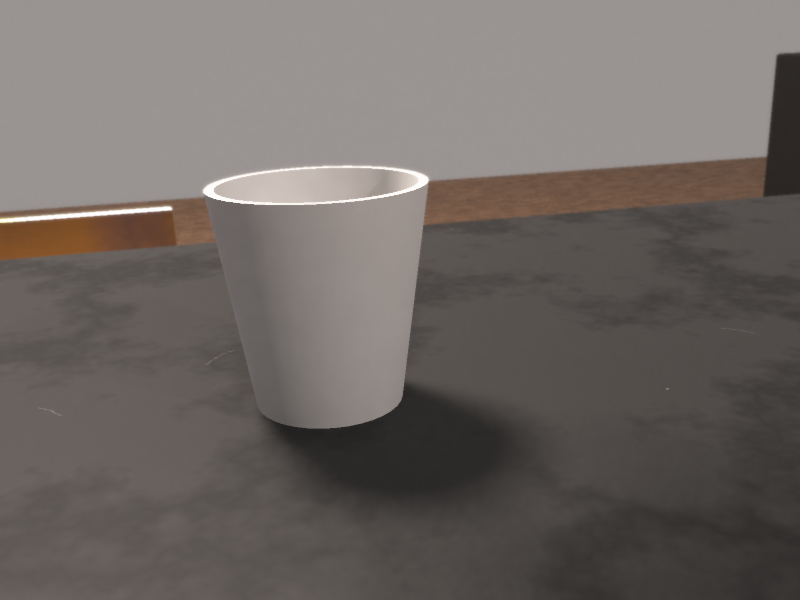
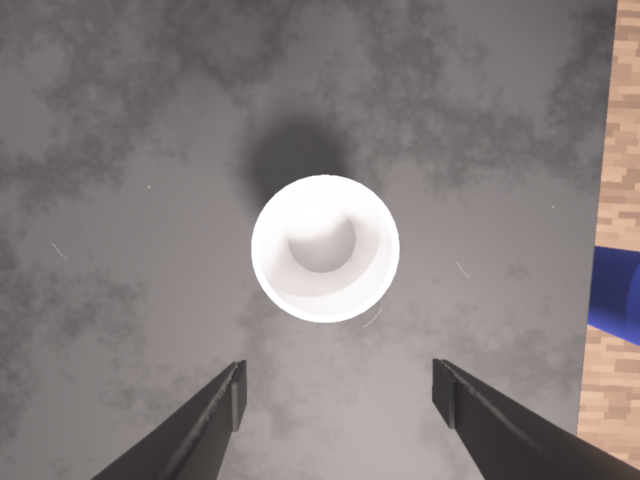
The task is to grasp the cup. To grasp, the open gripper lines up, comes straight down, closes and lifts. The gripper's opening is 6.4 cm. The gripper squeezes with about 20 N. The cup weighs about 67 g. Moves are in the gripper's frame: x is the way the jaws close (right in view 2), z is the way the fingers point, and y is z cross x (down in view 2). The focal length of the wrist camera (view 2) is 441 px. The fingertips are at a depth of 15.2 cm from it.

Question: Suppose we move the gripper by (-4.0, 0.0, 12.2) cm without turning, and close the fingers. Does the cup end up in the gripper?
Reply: No.

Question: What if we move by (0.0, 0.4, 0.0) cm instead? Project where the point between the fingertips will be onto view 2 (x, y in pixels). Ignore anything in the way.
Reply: (339, 392)

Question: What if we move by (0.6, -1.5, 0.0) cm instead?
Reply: (356, 338)

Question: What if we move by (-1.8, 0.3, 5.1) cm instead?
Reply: (292, 344)

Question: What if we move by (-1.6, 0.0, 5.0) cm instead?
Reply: (297, 337)

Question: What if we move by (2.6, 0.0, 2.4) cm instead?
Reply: (401, 356)

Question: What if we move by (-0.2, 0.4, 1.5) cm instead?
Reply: (331, 374)
